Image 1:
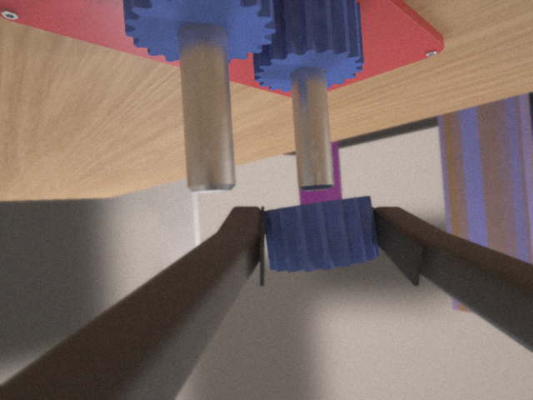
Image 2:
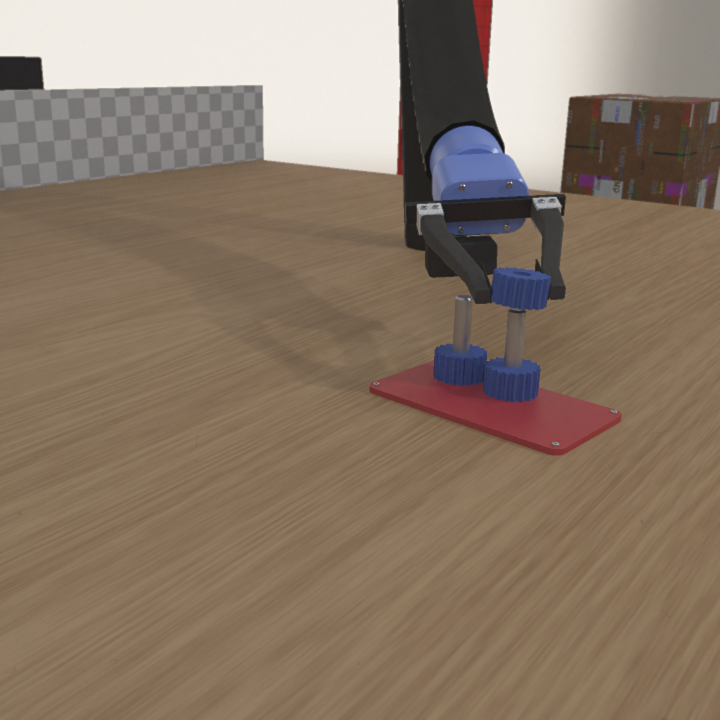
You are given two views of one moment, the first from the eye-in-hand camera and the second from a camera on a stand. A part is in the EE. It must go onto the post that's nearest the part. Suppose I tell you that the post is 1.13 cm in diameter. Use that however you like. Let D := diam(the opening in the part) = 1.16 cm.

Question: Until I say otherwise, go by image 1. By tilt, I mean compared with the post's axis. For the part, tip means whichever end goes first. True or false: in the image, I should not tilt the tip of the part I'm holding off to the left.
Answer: True
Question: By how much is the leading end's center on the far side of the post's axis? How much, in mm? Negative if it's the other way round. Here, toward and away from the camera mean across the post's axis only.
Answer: 1.7
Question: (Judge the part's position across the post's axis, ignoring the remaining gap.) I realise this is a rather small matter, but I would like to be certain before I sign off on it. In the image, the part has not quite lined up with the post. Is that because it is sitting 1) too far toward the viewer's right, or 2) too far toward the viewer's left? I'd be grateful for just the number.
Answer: 2
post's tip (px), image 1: [316, 190]
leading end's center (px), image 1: [314, 203]
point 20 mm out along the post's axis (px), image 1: [320, 253]
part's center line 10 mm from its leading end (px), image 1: [319, 234]
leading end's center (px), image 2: [517, 302]
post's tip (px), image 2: [517, 308]
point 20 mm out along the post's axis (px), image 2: [519, 277]
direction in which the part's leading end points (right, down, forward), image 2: [-0.10, 0.95, 0.30]
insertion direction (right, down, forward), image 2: [-0.02, 0.95, 0.32]
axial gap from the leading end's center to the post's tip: 4.3 mm
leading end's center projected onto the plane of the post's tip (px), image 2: [517, 309]
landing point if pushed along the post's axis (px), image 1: [313, 190]
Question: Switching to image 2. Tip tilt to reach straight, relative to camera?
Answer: 2.3° away from the camera.
